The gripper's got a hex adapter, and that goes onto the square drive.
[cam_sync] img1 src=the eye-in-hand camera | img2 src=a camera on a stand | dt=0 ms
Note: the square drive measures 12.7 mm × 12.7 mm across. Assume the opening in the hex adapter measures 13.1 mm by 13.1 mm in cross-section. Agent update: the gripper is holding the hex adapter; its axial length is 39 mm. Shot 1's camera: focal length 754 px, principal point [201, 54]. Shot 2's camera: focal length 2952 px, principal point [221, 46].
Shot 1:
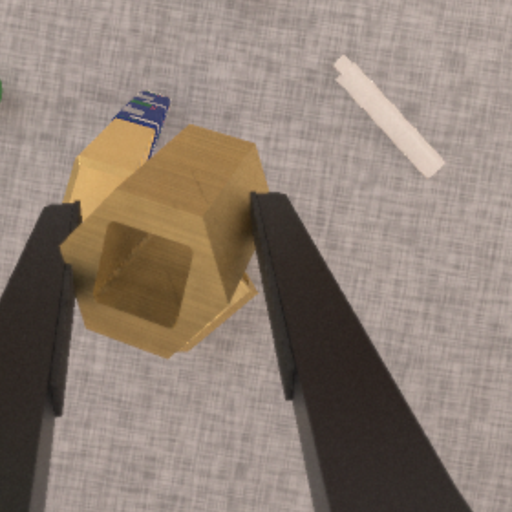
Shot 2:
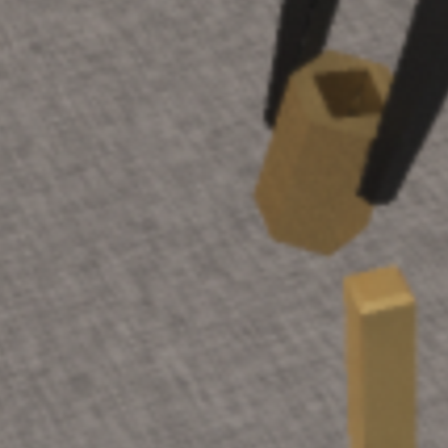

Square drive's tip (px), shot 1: [96, 195]
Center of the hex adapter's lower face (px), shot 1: [209, 187]
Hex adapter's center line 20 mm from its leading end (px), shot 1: [179, 226]
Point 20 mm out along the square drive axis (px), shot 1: [80, 219]
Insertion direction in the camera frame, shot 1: [0.00, -0.03, 1.00]
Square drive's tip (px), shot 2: [379, 284]
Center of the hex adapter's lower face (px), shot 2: [309, 212]
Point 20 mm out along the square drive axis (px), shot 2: [377, 213]
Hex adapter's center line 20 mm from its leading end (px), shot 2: [329, 152]
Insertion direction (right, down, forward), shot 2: [0.05, 0.80, 0.60]
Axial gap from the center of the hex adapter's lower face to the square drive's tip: 6.2 mm
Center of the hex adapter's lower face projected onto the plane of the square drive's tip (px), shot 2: [310, 234]
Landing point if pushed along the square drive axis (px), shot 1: [209, 181]
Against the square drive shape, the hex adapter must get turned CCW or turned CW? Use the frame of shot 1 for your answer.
CW
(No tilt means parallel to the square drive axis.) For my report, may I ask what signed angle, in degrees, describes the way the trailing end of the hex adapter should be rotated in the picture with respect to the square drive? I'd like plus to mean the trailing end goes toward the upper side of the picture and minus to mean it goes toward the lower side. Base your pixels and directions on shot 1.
+7°
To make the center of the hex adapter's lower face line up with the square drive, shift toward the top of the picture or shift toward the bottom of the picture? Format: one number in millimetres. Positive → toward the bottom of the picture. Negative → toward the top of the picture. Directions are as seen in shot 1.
+2.7
